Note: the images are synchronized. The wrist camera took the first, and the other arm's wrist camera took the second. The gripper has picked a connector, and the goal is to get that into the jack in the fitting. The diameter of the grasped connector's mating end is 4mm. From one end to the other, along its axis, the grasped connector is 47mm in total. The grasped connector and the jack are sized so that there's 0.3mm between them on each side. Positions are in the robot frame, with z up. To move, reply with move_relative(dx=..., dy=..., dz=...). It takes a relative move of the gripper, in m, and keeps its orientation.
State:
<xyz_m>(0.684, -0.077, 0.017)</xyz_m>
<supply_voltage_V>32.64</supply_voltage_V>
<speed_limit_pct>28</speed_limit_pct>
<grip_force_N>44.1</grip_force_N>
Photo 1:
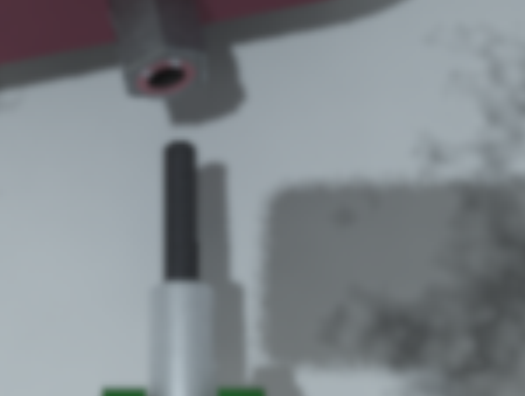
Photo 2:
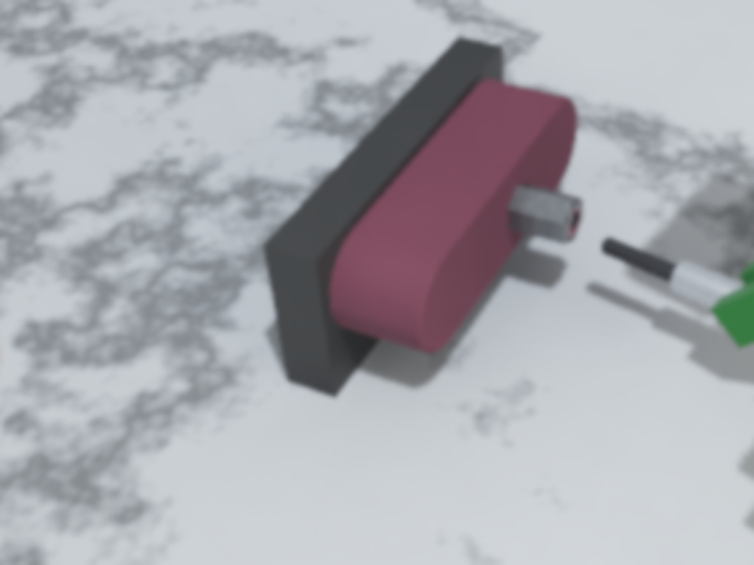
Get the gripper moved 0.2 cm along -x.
move_relative(dx=-0.002, dy=0.000, dz=0.000)
